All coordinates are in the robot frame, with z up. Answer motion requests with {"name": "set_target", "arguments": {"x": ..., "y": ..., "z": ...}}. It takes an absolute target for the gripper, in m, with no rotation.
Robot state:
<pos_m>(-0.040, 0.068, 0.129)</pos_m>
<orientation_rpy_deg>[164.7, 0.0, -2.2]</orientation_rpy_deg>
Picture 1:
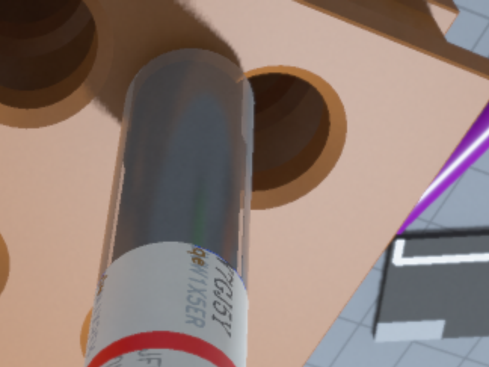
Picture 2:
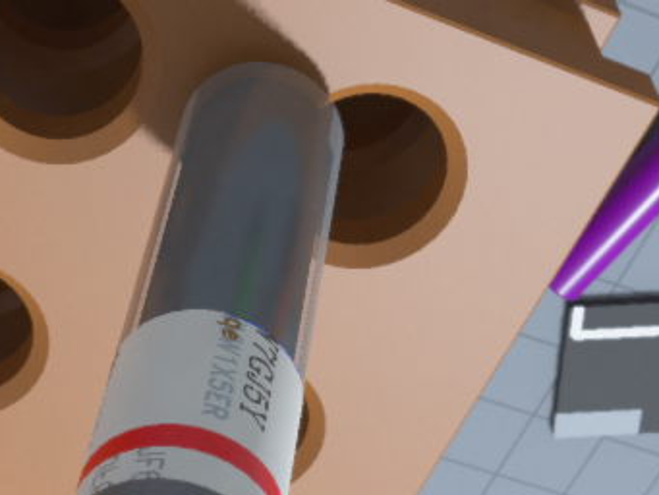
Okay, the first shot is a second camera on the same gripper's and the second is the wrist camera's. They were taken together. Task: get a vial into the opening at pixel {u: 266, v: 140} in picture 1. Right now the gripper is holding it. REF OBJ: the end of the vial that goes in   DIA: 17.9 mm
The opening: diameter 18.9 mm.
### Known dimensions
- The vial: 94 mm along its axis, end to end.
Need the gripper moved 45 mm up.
{"name": "set_target", "arguments": {"x": -0.040, "y": 0.068, "z": 0.174}}

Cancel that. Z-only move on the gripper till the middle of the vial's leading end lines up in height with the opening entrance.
{"name": "set_target", "arguments": {"x": -0.040, "y": 0.068, "z": 0.128}}
